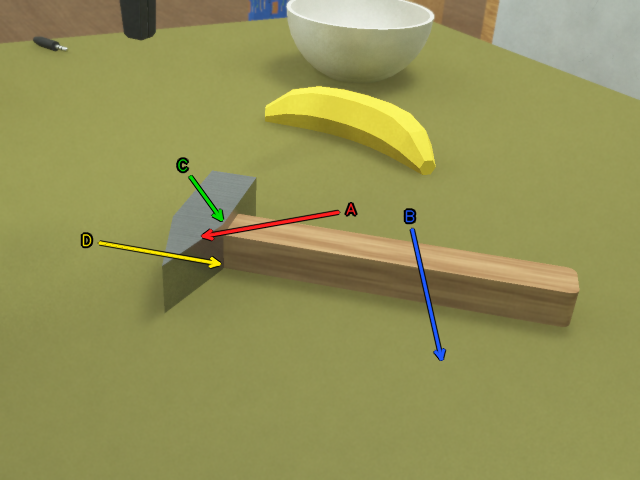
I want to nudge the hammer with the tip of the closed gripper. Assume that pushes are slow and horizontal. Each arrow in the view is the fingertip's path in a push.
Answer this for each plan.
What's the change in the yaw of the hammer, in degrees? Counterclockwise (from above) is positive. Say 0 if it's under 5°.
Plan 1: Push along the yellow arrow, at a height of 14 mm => 30
